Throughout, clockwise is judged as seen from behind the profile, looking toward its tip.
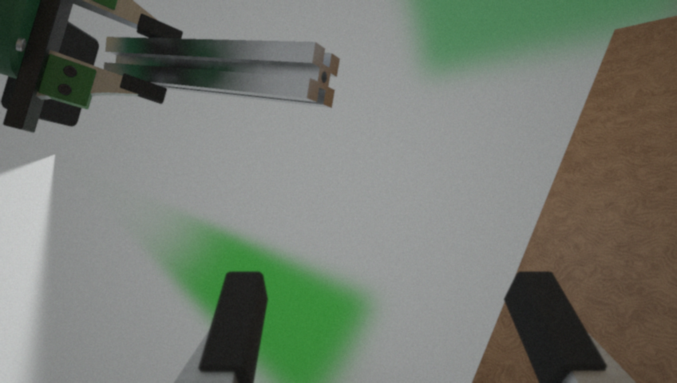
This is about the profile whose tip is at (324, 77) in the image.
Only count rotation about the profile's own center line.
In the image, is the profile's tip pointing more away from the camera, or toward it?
toward
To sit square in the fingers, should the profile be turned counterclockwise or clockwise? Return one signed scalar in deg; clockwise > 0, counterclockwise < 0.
-11
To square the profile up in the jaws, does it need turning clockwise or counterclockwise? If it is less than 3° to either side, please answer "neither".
counterclockwise
